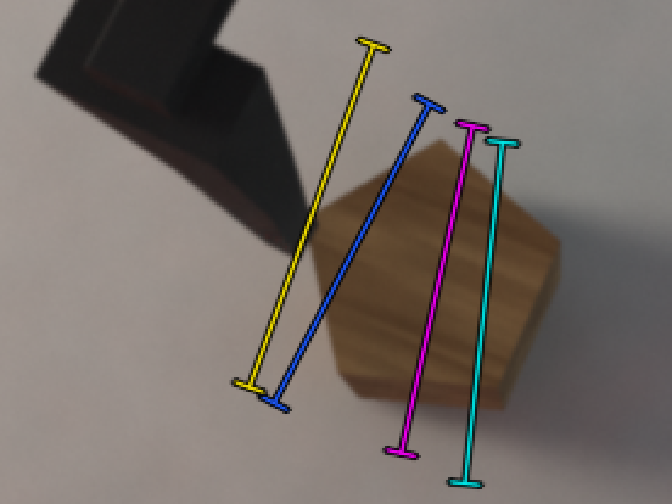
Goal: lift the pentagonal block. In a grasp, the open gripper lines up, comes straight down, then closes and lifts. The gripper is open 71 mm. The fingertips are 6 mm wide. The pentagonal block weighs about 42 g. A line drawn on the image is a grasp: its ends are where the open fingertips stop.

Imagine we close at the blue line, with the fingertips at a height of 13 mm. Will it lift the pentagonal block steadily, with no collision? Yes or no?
No
